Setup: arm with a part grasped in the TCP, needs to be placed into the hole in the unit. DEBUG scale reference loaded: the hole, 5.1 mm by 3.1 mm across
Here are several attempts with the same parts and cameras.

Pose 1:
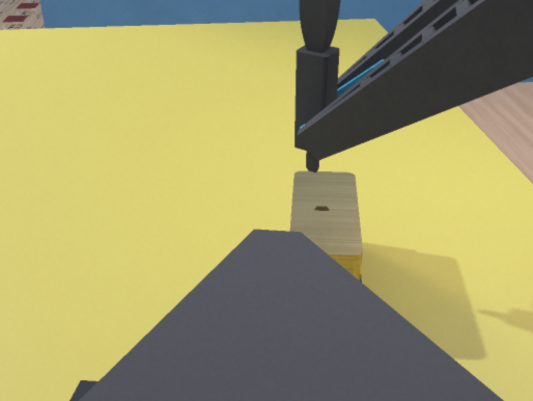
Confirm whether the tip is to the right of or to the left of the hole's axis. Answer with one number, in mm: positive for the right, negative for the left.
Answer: -3
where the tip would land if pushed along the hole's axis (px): (311, 208)

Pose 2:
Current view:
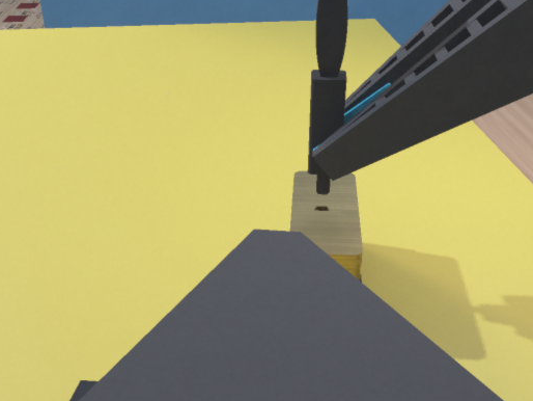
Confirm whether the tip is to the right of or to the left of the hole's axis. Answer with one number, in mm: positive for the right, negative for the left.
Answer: 0
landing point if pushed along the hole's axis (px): (321, 208)

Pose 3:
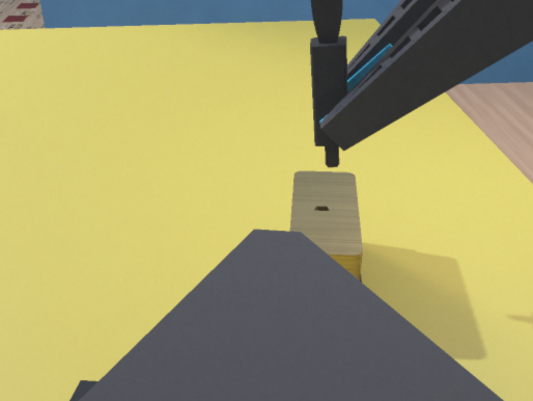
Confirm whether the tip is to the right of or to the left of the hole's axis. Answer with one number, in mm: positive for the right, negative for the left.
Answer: 3
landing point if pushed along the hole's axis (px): (329, 210)

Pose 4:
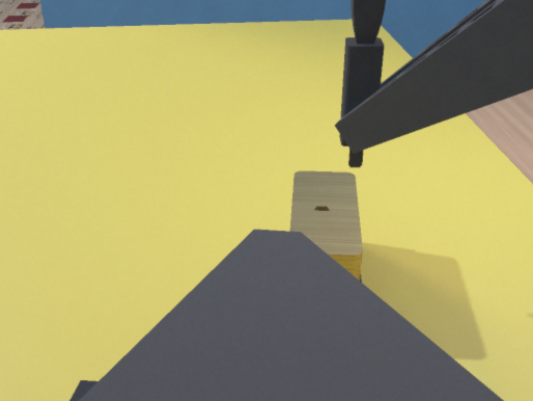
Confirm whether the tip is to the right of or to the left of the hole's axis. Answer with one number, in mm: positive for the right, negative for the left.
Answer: 10
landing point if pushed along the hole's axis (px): (351, 209)

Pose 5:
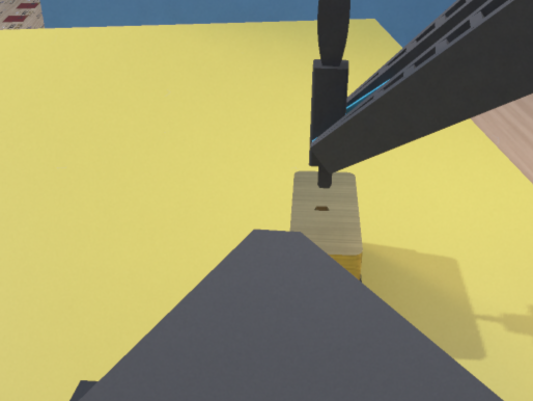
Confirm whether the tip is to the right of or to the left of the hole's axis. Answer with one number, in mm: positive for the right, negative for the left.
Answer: 0
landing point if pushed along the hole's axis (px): (322, 213)

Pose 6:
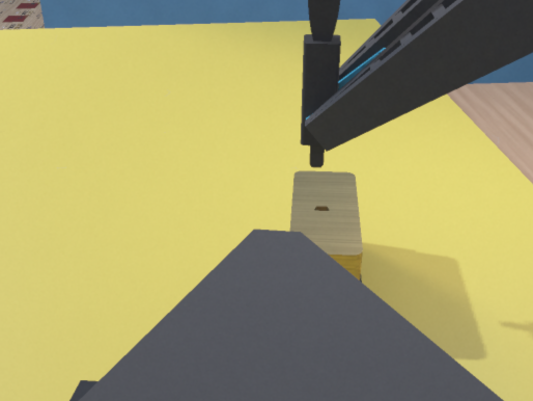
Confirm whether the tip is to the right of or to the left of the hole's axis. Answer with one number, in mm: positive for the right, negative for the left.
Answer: -2
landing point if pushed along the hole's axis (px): (314, 214)

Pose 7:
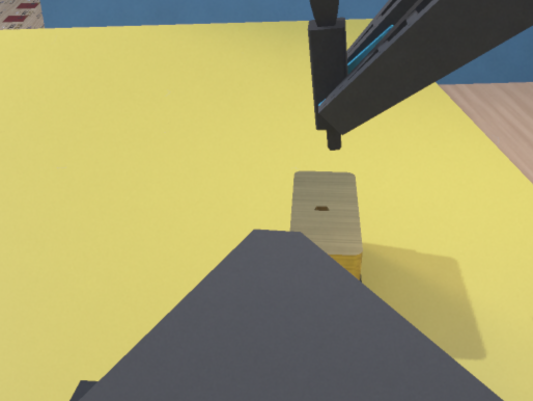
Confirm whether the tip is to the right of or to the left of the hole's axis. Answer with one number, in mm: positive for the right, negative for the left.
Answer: 3
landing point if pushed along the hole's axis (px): (331, 208)

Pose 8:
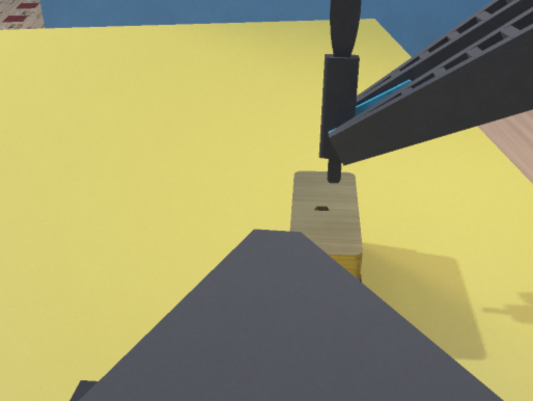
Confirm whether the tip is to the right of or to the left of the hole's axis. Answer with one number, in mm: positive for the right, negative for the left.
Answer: 3
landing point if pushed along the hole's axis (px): (331, 208)
